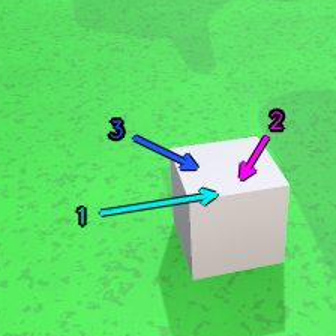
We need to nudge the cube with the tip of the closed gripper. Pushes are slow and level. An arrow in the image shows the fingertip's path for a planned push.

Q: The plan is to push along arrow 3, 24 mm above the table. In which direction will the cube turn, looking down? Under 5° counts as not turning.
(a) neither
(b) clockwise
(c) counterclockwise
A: c
